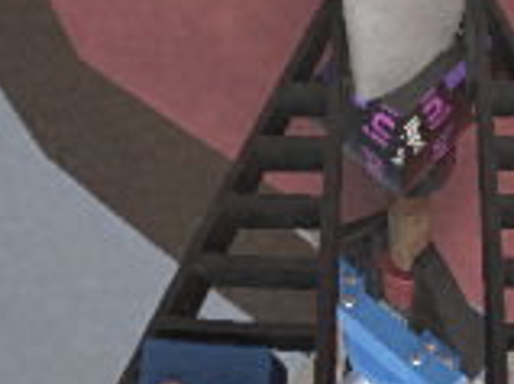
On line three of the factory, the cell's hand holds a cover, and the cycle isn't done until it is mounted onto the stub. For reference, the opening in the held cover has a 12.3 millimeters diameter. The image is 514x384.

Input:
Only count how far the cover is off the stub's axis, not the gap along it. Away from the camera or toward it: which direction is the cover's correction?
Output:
Away from the camera.
